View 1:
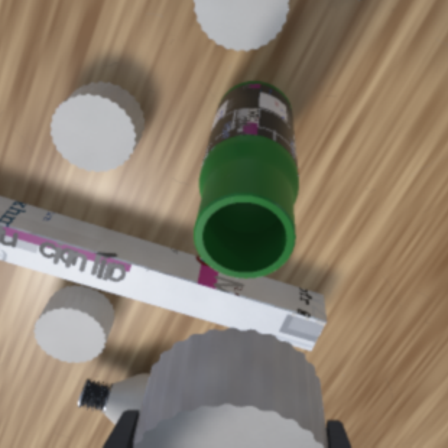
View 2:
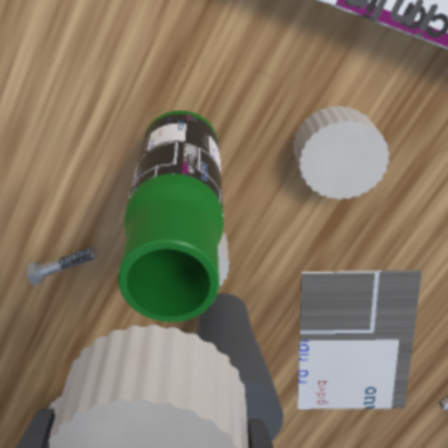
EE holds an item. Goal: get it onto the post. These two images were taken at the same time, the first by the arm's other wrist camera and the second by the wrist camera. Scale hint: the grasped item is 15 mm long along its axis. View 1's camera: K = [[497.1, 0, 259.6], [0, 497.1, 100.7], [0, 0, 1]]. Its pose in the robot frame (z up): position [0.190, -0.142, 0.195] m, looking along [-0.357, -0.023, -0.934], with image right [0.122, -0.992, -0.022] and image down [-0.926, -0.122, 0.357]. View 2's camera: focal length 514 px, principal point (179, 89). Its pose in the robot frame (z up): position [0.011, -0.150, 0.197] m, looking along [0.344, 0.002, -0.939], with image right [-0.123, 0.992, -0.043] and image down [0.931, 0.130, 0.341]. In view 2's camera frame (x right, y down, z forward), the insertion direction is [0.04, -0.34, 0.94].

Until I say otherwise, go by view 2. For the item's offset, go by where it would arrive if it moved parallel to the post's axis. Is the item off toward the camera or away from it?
toward
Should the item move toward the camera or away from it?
away
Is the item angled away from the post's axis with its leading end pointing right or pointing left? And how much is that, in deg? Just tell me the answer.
right, 1°
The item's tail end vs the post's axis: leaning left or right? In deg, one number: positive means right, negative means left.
-1
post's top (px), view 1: (244, 238)
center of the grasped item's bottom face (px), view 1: (234, 393)
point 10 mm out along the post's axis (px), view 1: (242, 263)
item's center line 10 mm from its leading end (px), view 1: (231, 444)
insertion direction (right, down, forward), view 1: [0.02, -0.36, 0.93]
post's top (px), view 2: (168, 283)
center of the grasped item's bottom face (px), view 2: (155, 396)
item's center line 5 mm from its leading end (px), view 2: (152, 420)
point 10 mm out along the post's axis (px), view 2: (165, 311)
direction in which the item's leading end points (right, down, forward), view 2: [0.06, -0.32, 0.94]
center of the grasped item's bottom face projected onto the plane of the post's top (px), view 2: (168, 261)
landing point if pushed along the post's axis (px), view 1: (244, 261)
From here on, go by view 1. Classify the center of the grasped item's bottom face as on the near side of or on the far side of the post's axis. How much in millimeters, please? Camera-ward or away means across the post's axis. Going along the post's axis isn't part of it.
far side, 7.4 mm
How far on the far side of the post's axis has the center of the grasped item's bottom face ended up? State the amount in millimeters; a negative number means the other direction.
7.4
